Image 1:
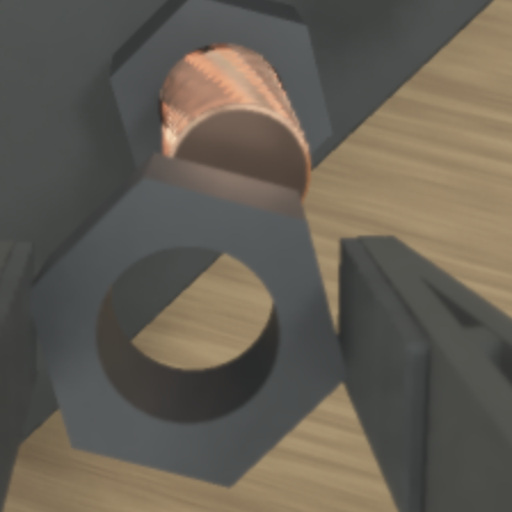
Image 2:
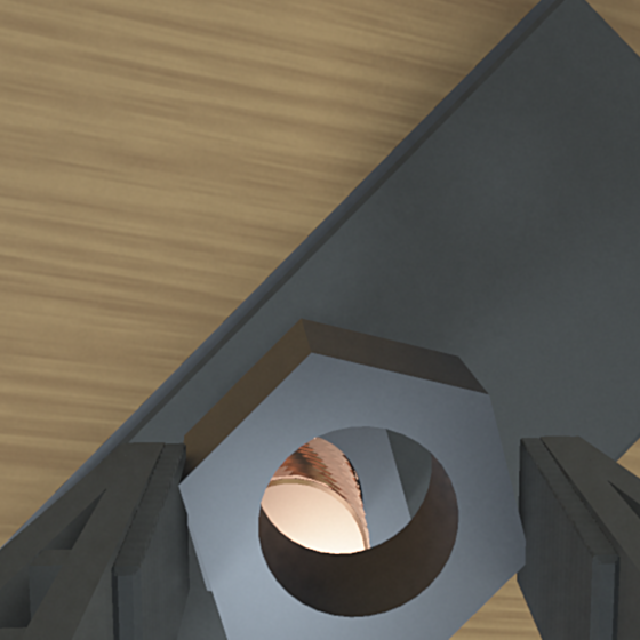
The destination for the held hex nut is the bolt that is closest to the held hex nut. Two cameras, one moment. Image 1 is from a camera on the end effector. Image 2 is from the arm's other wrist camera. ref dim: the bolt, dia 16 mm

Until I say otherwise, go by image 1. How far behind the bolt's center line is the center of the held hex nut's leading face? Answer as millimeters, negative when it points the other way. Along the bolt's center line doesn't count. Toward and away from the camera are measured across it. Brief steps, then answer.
Image 1: leading end at (192, 291), bolt at (239, 175)
Image 2: leading end at (343, 469), bolt at (290, 557)
Let g be the gap along the axis, d the offset away from image 1's camera, and s the offset to the right in image 1
s ≈ -6.5 mm
In image 1 it looks 10.3 mm out along the axis: 0.34 g + 0.94 d + 0.08 s = 10.3
In image 2 it looks -8.2 mm out along the axis: 0.25 g - 0.94 d + 0.22 s = -8.2
Solving: g = 6.9 mm, d = 9.0 mm
So: 9.0
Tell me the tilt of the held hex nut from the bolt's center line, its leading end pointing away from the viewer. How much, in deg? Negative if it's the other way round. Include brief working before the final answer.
If it were straight, the held hex nut would be seen about 25° from end-on
It's seen about 17° from end-on
Its back end leans 25 - 17 = 8° toward the viewer, so its leading end points away from the viewer
So: 8
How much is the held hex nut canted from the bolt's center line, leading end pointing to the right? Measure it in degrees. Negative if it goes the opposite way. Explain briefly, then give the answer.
Leading end at (192, 291)
10 mm back along its center line: (189, 323)
If it were straight, that would be at (196, 338)
The difference has a component of 5.0 px to the left
At about 10.88 px/mm, that's 5.0 / 10.88 = 0.5 mm
Its back end leans asin(0.5 / 10) = 3° that way, so its leading end points to the right
So: 3
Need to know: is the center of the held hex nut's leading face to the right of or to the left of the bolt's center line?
Left
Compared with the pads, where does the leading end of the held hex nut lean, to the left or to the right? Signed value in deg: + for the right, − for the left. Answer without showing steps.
4
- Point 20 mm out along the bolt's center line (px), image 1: (257, 250)
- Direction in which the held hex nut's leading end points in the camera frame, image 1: [-0.01, -0.14, 0.99]
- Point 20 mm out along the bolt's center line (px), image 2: (285, 619)
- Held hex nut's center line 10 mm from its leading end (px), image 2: (355, 507)
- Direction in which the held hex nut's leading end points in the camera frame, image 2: [-0.15, -0.20, 0.97]
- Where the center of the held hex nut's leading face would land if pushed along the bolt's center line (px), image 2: (341, 456)
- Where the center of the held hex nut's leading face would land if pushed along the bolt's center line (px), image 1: (190, 263)
